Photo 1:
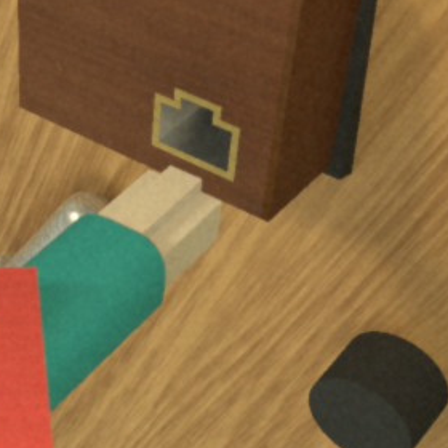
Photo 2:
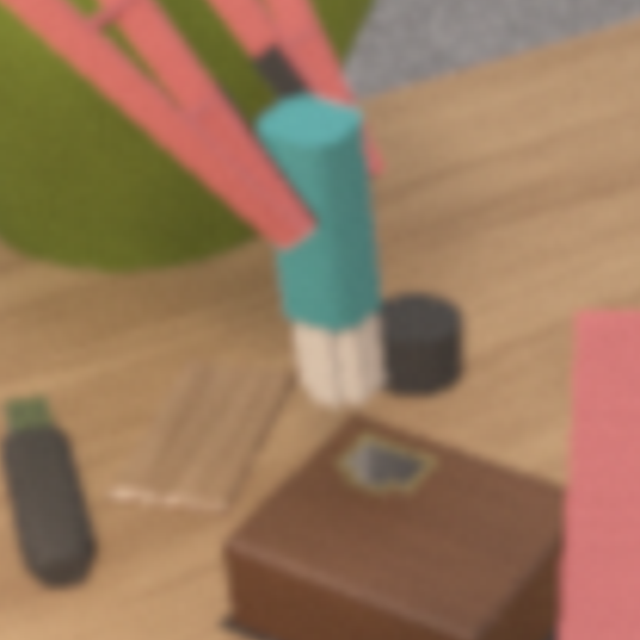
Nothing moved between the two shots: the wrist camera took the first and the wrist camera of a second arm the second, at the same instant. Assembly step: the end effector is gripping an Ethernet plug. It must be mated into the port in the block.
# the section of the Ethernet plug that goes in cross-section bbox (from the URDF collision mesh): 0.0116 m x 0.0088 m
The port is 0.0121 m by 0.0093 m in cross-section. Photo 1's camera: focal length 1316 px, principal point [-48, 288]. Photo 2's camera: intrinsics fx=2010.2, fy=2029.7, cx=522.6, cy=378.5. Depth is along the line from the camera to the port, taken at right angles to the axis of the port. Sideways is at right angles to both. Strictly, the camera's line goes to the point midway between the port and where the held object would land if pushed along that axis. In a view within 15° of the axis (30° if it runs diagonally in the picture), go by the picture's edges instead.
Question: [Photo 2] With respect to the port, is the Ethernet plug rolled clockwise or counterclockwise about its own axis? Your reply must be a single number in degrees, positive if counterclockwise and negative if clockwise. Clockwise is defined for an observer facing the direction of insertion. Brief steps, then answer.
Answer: Across its tip, its midline runs from [314, 375] to [373, 394]
Matched to the port, that would run from [314, 375] to [373, 394]
So it's rolled about 0°
Answer: 0
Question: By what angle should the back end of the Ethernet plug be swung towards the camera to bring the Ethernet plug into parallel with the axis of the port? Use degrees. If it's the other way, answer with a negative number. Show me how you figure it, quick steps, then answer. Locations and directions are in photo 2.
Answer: Tip at [343, 385]
30 mm back along its center line: [323, 227]
If it were straight, that would be at [329, 228]
The difference has a component of 1.3 px away from the camera
At about 3.51 px/mm, that's 1.3 / 3.51 = 0.4 mm
Its back end leans asin(0.4 / 30) = 1° that way, so its tip points towards the camera
Answer: 1
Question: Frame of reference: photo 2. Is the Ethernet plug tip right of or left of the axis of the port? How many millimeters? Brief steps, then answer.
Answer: Tip at [343, 385], port at [386, 463]
Gap along the axis ≈ 13.4 mm
Pushed straight in, it lands at [349, 449]
Its miss has a component of 35.5 px left
Scale that way ≈ 6.02 px/mm
Offset = 35.5 / 6.02 = 5.9 mm
Answer: Left, 5.9 mm
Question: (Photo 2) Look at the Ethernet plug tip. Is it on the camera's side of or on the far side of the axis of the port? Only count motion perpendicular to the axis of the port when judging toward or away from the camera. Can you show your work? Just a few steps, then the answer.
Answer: Photo 2: tip at [343, 385], port at [386, 463]
Photo 1: tip at [183, 203], port at [194, 136]
Let g be the gap along the axis, d the offset away from photo 2's camera, and s the offset to the right in photo 2
s ≈ -5.9 mm
In photo 2 it looks 13.2 mm out along the axis: 0.78 g + 0.63 d + 0.01 s = 13.2
In photo 1 it looks 6.1 mm across the axis (down is positive): 0.95 d - 0.32 s = 6.1
Solving: g = 13.4 mm, d = 4.4 mm
Answer: Far side
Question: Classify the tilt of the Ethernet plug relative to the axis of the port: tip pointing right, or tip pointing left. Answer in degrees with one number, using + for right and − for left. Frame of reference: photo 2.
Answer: 1
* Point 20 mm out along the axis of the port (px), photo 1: [111, 205]
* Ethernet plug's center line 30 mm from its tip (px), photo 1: [51, 323]
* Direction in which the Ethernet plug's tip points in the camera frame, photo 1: [0.65, -0.54, 0.54]
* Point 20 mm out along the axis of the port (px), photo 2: [378, 365]
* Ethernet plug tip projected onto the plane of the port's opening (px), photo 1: [237, 156]
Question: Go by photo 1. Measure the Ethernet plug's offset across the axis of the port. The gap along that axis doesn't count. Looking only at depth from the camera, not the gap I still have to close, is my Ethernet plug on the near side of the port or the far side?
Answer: It's on the near side.
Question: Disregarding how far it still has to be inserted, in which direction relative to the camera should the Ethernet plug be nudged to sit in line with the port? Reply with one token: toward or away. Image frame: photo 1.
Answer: away
